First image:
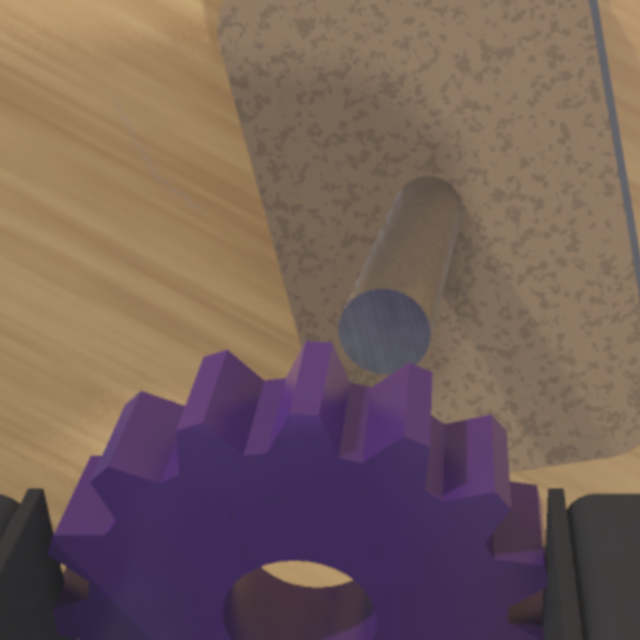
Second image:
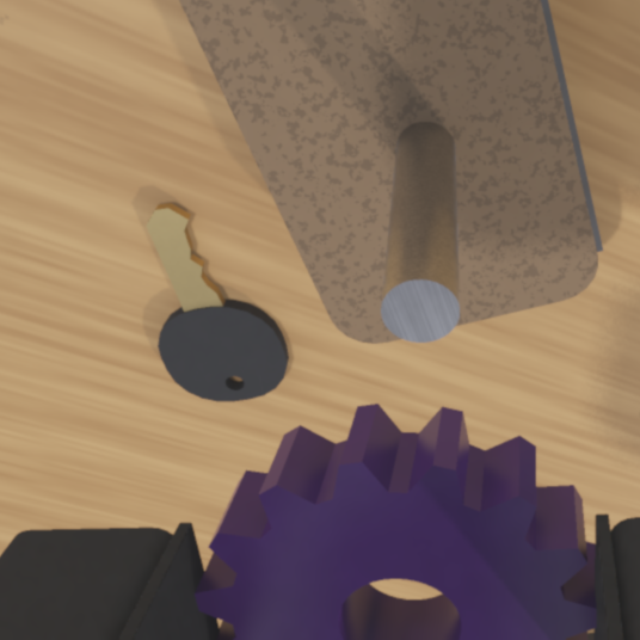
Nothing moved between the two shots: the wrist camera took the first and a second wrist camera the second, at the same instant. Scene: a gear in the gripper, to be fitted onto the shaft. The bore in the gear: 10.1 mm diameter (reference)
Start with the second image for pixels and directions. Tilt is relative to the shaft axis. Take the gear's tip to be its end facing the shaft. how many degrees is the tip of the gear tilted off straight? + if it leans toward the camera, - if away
-9°
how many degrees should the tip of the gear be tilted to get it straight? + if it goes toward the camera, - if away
+9°
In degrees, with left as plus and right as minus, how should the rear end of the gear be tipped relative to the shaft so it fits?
-5°
